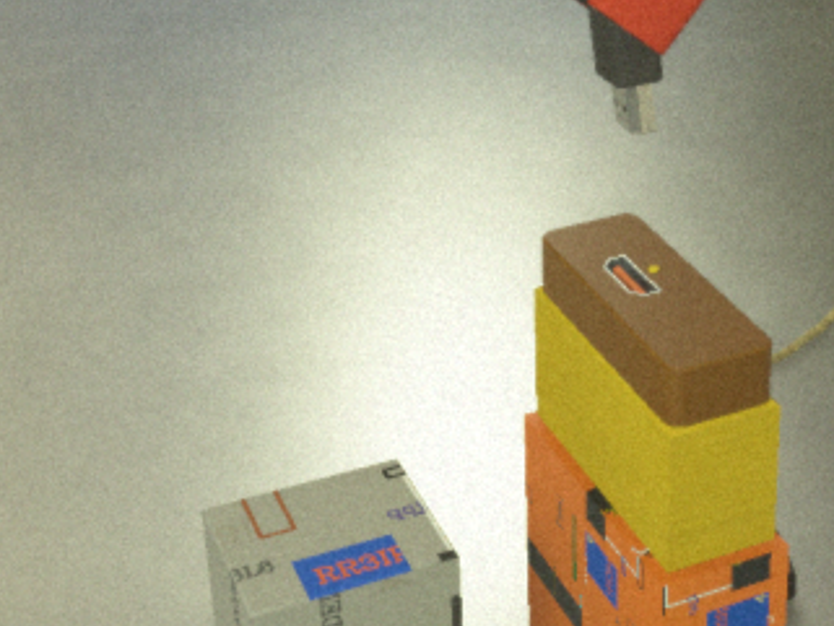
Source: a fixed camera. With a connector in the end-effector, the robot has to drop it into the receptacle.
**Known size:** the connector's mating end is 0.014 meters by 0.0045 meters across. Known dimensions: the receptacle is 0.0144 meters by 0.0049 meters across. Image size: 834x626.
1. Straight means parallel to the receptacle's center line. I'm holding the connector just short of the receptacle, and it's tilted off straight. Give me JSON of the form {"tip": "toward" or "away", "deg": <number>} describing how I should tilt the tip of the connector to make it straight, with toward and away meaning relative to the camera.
{"tip": "away", "deg": 12.5}

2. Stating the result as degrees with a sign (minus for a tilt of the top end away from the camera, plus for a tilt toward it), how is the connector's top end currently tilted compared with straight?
-12.5°

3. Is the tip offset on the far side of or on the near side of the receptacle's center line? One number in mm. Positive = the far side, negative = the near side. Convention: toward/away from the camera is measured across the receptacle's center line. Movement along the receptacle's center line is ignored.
-1.2

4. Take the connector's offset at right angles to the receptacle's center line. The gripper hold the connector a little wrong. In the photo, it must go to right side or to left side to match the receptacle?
Left side

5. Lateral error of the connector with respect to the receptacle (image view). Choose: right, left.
Right

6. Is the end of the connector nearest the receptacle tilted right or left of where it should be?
right

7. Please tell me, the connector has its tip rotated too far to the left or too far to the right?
Too far to the right.

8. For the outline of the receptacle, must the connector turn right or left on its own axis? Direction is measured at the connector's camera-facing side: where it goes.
right

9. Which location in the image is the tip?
[634, 126]

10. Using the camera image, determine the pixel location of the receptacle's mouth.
[629, 276]

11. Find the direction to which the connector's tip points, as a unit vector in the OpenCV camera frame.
[0.12, 0.97, 0.22]

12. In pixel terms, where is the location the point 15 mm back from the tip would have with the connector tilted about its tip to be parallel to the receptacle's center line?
[635, 49]

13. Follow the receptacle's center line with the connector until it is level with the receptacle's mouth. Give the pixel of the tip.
[634, 279]

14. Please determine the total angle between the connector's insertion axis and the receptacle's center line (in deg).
14.3 deg
